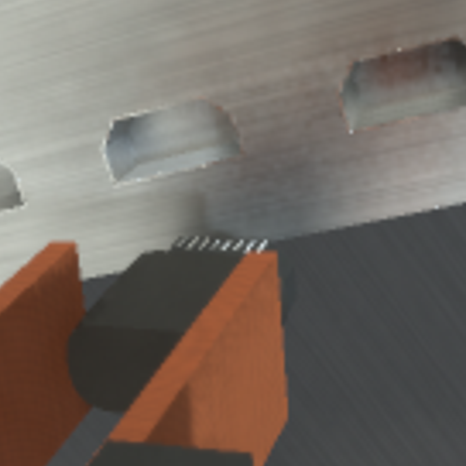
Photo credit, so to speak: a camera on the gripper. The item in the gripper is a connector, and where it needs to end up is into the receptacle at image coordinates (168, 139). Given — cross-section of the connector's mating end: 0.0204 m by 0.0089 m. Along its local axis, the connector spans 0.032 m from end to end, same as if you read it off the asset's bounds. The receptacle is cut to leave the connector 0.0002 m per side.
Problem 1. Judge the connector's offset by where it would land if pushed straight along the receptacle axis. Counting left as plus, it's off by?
-8 mm

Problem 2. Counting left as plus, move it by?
8 mm

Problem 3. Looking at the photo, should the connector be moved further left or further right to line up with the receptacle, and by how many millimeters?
Further left, 8 mm

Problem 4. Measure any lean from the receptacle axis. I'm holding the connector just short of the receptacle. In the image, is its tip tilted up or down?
Up

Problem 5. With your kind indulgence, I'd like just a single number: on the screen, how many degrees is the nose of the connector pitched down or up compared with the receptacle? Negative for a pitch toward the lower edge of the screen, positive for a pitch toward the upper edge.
+2°

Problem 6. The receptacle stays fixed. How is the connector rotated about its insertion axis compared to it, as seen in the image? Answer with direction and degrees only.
clockwise 14 degrees

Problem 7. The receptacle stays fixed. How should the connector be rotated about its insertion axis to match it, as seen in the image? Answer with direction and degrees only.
counterclockwise 14 degrees

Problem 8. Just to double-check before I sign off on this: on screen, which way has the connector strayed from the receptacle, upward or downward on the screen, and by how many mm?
Downward, 19 mm
